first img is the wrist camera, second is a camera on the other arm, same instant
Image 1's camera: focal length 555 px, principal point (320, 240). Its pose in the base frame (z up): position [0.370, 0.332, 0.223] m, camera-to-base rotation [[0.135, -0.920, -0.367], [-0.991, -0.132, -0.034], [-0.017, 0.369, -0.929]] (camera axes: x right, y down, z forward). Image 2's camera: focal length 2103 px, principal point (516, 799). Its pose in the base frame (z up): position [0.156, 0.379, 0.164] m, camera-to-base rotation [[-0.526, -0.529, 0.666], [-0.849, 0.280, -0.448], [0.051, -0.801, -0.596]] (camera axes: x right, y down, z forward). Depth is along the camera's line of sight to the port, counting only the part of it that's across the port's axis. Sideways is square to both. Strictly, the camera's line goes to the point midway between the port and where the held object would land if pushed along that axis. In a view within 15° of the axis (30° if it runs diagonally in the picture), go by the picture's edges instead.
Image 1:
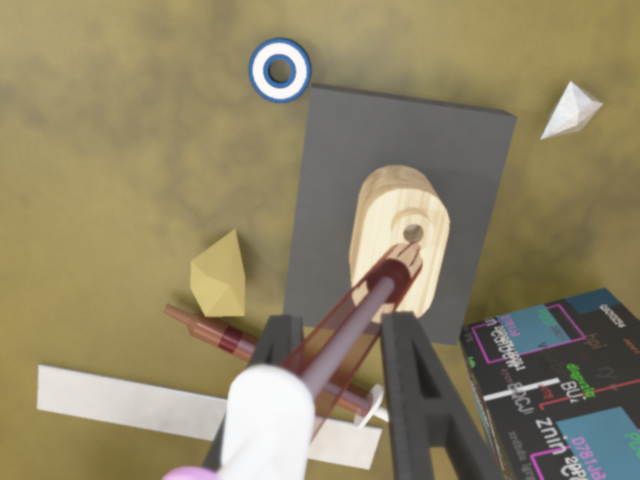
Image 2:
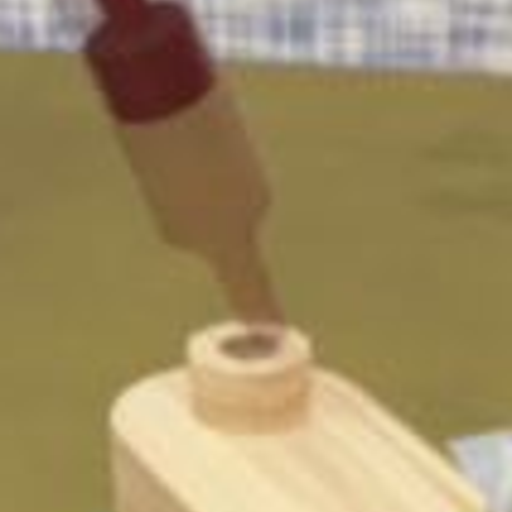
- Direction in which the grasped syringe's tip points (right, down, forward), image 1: [0.36, -0.26, 0.90]
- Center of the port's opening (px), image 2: (249, 347)

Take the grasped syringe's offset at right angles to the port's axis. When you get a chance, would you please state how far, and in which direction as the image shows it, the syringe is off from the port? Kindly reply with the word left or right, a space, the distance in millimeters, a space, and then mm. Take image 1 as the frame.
left 1.2 mm

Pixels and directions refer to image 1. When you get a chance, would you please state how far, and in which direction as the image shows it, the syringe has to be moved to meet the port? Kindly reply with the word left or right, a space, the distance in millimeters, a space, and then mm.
right 1.2 mm
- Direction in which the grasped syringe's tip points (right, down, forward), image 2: [0.28, 0.67, 0.69]

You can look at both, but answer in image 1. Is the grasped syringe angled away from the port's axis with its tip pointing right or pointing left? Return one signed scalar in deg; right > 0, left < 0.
+17
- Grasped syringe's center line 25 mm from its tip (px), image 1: (391, 277)
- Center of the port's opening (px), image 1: (413, 233)

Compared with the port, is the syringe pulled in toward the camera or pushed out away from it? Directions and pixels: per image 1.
Pushed out

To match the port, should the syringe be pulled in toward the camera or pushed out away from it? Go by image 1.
Pulled in
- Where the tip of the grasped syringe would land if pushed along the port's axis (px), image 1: (412, 245)
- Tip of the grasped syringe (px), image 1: (414, 248)

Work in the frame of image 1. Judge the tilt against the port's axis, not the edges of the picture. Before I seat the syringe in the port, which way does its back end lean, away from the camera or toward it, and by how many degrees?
Toward the camera, by 13 degrees.

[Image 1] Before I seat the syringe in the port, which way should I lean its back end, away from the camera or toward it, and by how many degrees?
Away from the camera, by 13 degrees.
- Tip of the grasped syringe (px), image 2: (270, 338)
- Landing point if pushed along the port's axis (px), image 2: (270, 360)
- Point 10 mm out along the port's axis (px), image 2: (246, 243)

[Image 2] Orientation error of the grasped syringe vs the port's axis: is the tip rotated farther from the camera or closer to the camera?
Farther

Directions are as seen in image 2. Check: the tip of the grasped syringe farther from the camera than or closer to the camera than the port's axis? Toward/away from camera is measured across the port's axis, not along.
Closer

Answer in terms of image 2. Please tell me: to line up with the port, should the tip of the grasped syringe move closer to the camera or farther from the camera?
Farther
